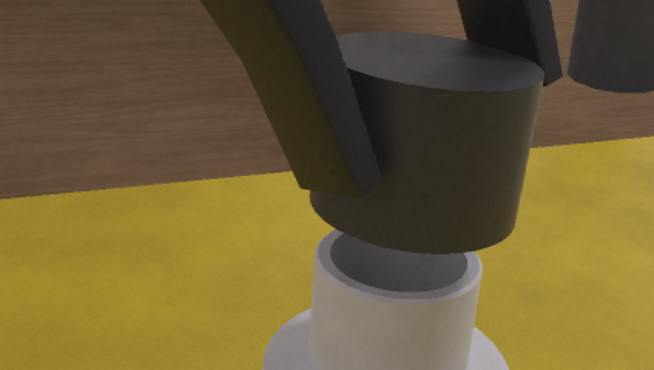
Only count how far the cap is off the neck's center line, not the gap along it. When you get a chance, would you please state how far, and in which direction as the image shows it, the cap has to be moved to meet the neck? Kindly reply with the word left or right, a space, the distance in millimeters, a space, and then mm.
left 1.3 mm
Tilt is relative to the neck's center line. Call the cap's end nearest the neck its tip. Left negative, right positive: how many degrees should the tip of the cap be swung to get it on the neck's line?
2°
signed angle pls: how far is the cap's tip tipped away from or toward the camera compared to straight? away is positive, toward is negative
-2°
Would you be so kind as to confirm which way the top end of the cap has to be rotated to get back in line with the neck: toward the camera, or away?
Toward
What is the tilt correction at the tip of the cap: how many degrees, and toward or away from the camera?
2° away from the camera
